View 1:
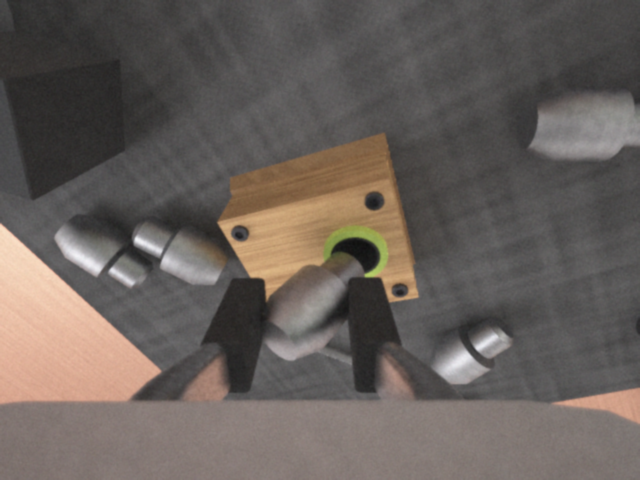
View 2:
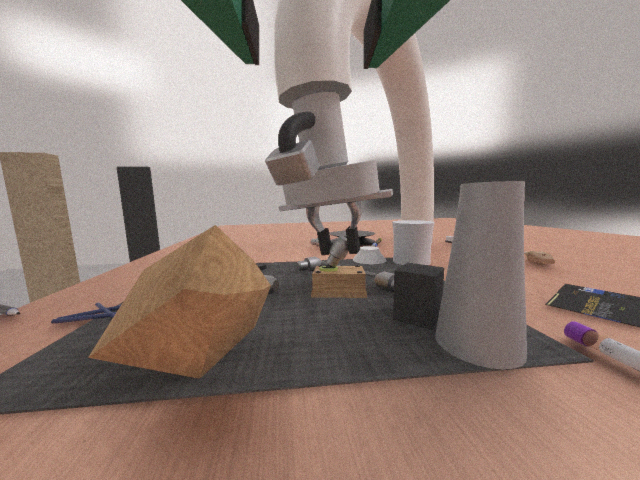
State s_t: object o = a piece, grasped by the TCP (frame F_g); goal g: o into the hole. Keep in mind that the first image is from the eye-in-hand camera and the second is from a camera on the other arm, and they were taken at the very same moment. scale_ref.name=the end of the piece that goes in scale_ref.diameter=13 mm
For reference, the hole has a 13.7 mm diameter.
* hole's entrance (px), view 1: (355,257)
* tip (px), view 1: (349,266)
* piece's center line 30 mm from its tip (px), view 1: (287,330)
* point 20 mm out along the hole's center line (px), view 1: (354,304)
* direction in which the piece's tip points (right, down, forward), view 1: [0.59, -0.49, 0.65]
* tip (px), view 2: (330,264)
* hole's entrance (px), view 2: (328,267)
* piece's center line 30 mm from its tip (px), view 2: (343,242)
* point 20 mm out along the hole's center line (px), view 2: (328,249)
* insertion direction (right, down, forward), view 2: [0.01, 1.00, 0.07]
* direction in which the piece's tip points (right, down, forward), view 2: [-0.46, 0.85, 0.26]
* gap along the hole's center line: 2 mm
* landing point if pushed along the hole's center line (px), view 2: (330,267)
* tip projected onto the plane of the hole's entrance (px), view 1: (350,261)
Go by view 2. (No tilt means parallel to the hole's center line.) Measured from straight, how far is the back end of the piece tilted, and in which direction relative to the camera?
12.3°, toward the camera
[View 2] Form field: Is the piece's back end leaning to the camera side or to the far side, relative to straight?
The back end leans 12.3° to the camera side.
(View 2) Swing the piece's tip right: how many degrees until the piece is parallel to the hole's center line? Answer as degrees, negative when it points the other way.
28.4
